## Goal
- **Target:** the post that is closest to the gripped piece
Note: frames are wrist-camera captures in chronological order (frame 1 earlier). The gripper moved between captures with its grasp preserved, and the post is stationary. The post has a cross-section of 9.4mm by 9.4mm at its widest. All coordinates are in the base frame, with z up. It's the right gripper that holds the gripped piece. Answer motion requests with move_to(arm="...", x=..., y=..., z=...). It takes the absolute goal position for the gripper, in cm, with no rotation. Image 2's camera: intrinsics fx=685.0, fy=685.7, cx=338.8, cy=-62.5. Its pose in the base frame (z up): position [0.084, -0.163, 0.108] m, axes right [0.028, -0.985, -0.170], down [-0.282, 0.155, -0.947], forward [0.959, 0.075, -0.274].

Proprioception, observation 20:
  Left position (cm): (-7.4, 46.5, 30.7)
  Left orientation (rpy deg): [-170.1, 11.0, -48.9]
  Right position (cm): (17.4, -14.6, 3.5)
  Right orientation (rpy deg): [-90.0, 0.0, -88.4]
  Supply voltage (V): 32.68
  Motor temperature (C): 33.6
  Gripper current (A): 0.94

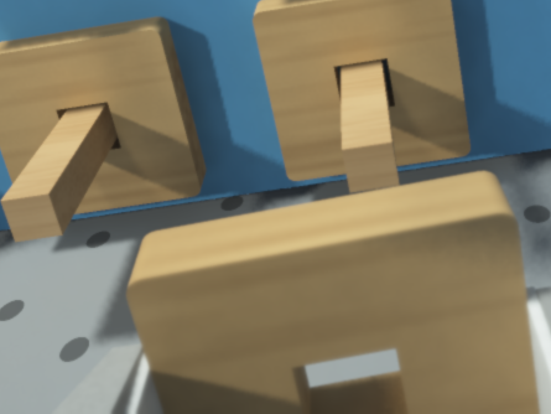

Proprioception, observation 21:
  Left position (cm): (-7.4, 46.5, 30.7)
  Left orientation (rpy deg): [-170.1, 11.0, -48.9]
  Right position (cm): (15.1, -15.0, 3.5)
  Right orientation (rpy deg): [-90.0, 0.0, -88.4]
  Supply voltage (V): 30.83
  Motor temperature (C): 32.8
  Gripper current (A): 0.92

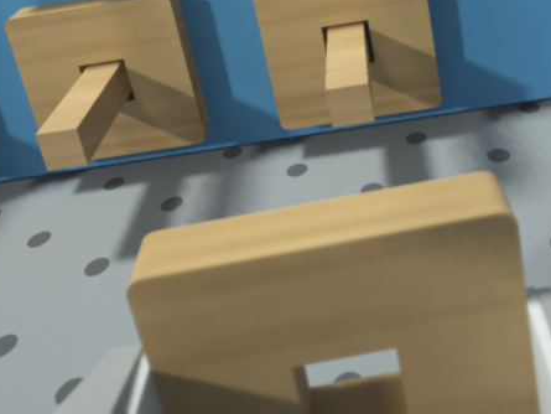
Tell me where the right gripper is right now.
(15.1, -15.0, 3.5)

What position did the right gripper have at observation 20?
(17.4, -14.6, 3.5)

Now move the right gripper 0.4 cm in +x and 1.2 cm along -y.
move_to(arm="right", x=15.5, y=-16.2, z=3.5)
